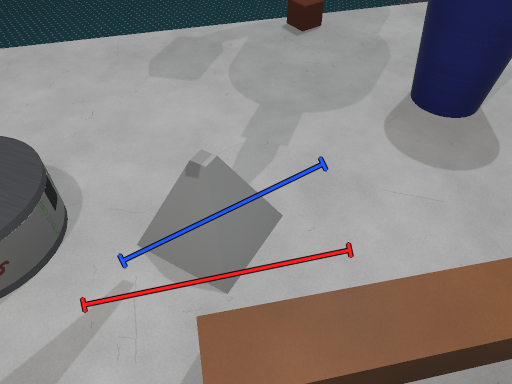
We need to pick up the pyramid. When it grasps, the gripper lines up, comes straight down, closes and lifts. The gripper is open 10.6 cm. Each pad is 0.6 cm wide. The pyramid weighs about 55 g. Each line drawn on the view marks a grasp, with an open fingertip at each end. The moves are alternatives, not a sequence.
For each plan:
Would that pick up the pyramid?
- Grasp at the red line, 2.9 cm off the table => No
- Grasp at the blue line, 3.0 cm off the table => No
